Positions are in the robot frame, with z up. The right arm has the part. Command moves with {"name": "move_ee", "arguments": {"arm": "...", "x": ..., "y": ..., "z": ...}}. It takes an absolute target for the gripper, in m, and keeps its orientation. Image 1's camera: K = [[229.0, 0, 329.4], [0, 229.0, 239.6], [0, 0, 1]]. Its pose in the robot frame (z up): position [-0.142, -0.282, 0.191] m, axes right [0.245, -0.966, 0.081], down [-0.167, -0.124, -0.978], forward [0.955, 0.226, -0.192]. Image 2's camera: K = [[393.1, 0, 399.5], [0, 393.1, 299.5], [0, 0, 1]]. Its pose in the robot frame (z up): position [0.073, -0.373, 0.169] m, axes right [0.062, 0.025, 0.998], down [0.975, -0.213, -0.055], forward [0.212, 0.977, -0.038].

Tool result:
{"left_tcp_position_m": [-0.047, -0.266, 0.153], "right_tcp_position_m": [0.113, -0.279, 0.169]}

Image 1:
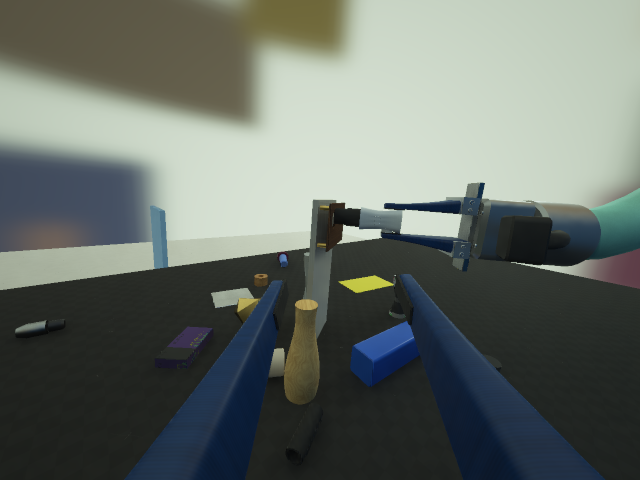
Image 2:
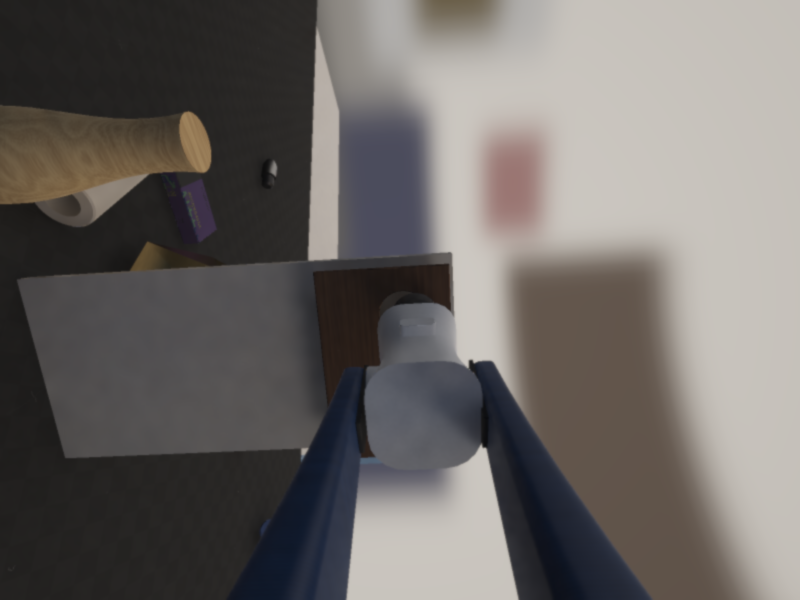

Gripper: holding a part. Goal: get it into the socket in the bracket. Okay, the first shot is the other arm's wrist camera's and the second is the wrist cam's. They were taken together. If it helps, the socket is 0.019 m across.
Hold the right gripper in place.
{"name": "move_ee", "arguments": {"arm": "right", "x": 0.113, "y": -0.279, "z": 0.169}}

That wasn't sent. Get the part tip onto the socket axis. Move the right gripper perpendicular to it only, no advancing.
{"name": "move_ee", "arguments": {"arm": "right", "x": 0.113, "y": -0.279, "z": 0.164}}
